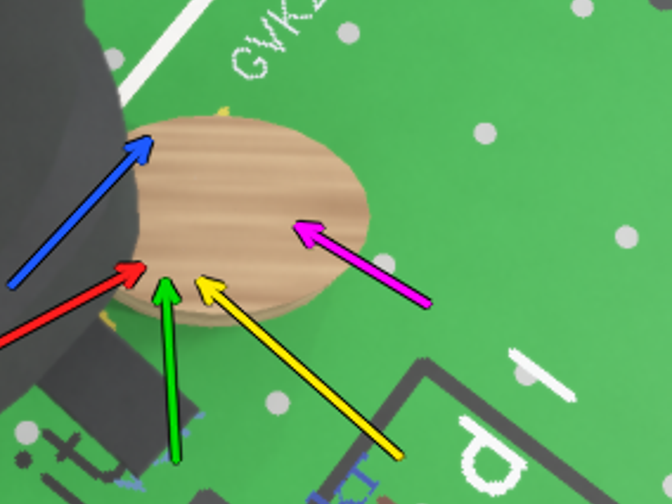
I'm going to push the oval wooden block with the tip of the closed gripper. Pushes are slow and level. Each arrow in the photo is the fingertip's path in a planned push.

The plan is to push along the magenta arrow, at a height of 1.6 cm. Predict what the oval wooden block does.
It slides, and turns counterclockwise by about 10° (seen from above).

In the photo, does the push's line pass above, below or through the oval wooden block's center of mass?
Above it

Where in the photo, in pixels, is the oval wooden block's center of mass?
[213, 226]

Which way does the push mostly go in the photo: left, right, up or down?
left
